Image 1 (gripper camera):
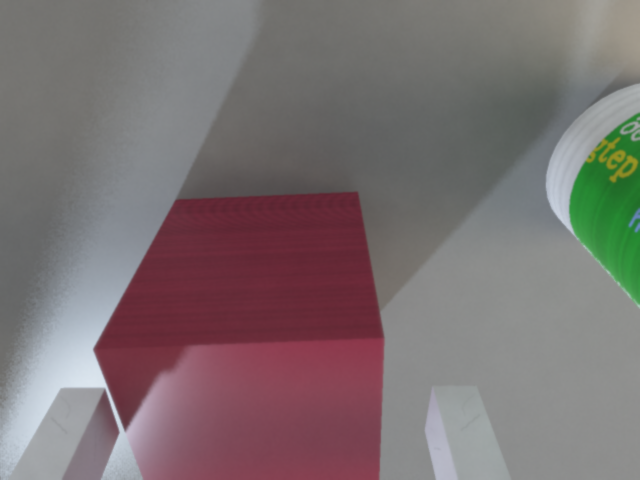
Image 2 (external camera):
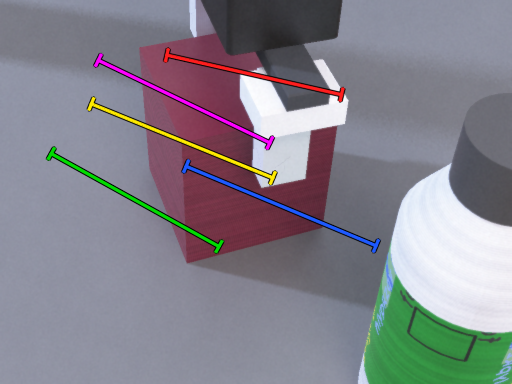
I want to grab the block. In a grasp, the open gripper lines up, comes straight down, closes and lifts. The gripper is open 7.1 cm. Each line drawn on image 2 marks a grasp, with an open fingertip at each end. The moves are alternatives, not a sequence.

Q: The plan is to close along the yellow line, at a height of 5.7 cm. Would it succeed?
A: No.

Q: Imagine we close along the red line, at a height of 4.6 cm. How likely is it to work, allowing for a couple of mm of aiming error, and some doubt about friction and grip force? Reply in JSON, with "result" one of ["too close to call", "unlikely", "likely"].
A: {"result": "unlikely"}
